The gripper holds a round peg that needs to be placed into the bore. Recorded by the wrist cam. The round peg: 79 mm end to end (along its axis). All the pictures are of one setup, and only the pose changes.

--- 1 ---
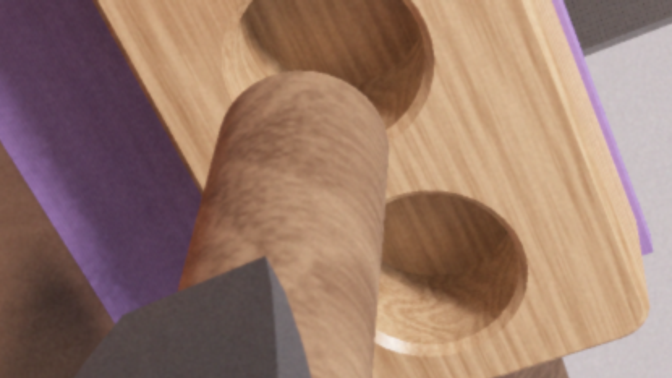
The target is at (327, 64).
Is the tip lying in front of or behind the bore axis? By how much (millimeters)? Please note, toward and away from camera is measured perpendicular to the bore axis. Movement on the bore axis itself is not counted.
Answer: In front, 1.1 mm

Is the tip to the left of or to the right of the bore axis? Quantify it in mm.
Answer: Left, 1.4 mm

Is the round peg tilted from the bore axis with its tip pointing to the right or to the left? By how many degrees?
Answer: 0 deg

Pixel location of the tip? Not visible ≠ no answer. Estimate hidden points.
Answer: (303, 150)

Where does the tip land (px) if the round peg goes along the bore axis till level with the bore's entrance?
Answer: (319, 55)

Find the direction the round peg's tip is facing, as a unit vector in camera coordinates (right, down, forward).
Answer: [0.10, -0.62, 0.78]

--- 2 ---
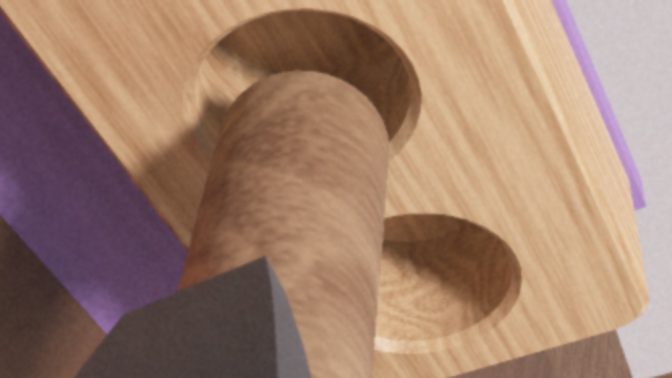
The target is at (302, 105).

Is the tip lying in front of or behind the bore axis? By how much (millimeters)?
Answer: Behind, 4.1 mm

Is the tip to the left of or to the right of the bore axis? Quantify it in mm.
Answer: Right, 0.1 mm

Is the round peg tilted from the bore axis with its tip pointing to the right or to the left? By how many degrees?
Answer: Right, 5 deg

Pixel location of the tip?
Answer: (303, 150)

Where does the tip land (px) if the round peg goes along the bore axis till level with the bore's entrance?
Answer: (303, 128)

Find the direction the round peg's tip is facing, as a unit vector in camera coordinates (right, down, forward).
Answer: [0.10, -0.62, 0.78]

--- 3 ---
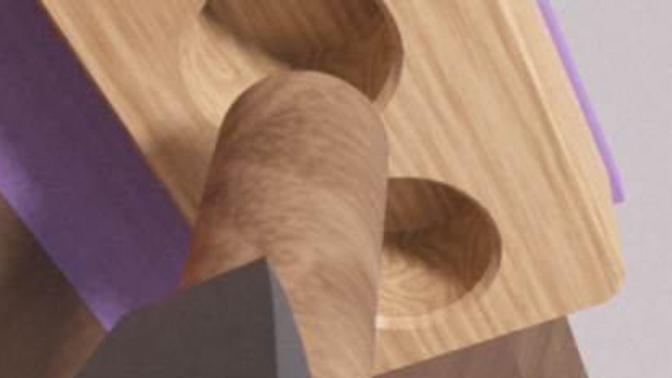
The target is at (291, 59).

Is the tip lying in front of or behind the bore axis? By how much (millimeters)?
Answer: Behind, 1.3 mm

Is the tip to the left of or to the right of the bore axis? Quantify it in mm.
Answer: Right, 2.0 mm

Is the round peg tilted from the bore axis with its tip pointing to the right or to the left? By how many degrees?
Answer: Right, 4 deg

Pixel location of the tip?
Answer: (303, 150)

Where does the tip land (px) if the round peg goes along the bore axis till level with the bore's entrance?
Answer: (305, 68)

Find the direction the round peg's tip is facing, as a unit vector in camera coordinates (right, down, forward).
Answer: [0.10, -0.62, 0.78]

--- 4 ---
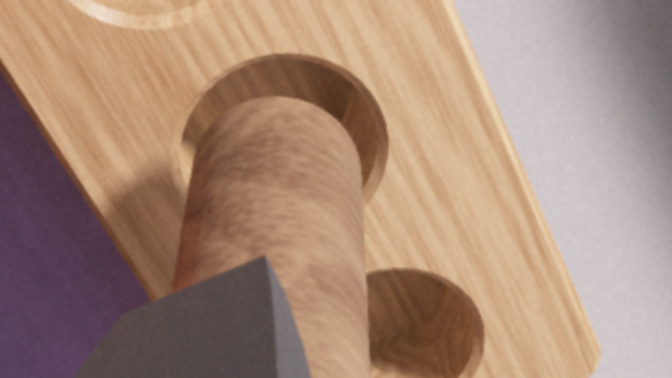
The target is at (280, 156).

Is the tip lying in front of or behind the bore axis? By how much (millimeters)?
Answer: In front, 4.9 mm

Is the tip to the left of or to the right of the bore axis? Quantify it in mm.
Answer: Left, 1.3 mm

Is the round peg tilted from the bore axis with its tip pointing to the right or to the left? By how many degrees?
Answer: Right, 8 deg

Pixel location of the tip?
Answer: (276, 177)

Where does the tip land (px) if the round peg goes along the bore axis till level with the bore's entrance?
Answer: (263, 128)

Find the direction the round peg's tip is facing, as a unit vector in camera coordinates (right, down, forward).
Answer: [0.03, -0.57, 0.82]

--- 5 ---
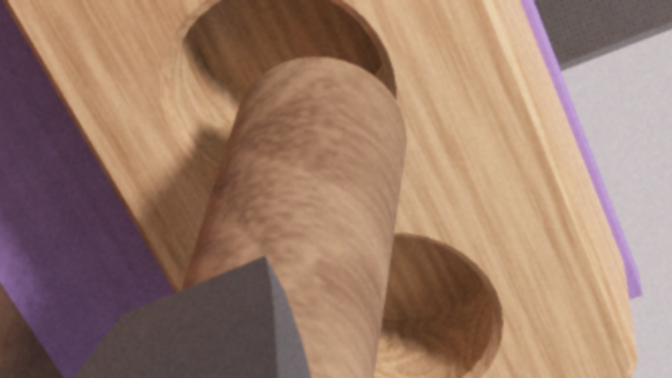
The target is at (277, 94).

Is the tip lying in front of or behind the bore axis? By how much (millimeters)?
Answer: Behind, 2.6 mm

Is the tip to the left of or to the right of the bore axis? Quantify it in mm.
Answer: Right, 6.4 mm

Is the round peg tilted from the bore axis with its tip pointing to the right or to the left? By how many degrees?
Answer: Right, 2 deg

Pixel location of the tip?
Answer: (320, 136)

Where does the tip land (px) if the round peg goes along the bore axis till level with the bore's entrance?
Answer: (322, 121)

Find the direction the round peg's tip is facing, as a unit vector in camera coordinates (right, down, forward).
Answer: [0.14, -0.64, 0.75]

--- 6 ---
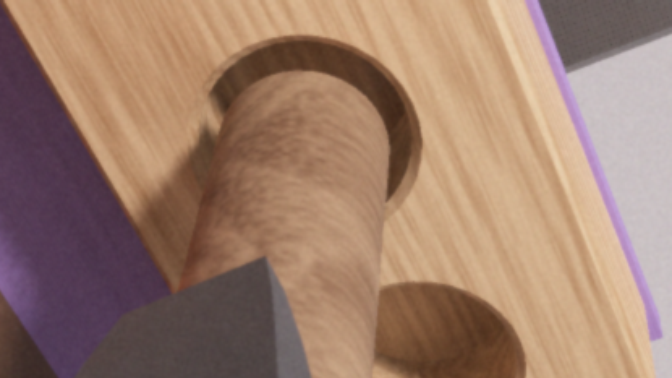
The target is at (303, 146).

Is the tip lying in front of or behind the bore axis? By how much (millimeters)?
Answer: 0.0 mm

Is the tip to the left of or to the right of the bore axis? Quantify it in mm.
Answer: 0.0 mm

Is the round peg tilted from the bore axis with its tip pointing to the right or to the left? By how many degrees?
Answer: 0 deg

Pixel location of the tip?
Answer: (303, 150)

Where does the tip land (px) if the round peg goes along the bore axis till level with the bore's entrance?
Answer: (303, 146)

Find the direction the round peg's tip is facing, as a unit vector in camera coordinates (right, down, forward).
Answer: [0.10, -0.62, 0.78]

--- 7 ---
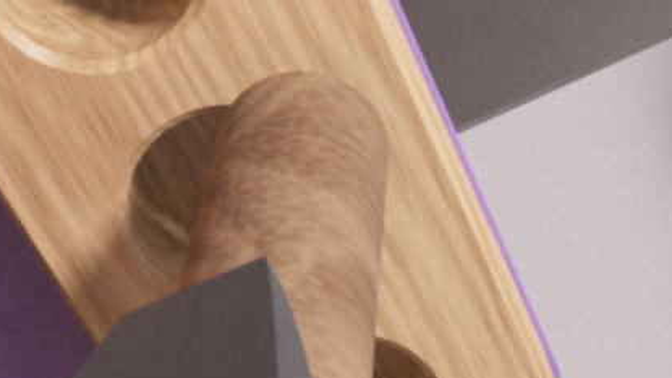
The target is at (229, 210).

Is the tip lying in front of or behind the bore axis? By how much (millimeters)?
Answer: In front, 10.6 mm

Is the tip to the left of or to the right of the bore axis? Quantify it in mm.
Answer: Right, 10.6 mm

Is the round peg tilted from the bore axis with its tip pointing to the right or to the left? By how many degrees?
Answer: Right, 8 deg

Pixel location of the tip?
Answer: (303, 150)

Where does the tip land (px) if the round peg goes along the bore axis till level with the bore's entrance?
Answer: (300, 132)

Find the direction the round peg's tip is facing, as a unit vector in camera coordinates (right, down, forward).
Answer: [0.10, -0.62, 0.78]

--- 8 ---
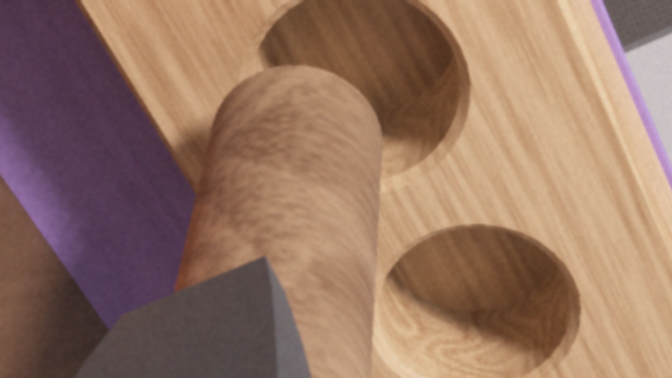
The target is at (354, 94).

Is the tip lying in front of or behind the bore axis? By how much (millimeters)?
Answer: Behind, 3.5 mm

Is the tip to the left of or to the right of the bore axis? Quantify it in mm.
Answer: Left, 6.6 mm

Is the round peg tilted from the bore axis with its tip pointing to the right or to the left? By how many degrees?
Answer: Left, 1 deg

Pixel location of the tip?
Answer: (296, 145)

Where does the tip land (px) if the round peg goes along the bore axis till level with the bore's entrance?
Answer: (302, 110)

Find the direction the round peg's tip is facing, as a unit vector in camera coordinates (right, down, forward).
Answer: [0.08, -0.63, 0.77]
